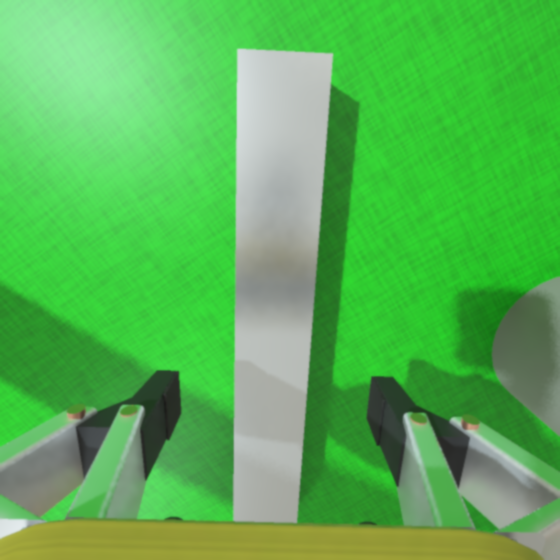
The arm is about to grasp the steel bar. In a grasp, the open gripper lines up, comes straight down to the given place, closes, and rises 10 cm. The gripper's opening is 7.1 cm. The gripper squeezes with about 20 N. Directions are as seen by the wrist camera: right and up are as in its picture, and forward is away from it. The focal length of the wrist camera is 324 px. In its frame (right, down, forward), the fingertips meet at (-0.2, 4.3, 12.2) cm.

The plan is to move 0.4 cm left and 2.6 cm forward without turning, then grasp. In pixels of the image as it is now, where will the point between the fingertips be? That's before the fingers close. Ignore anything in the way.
(266, 374)

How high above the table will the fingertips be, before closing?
4.0 cm

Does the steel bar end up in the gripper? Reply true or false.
false
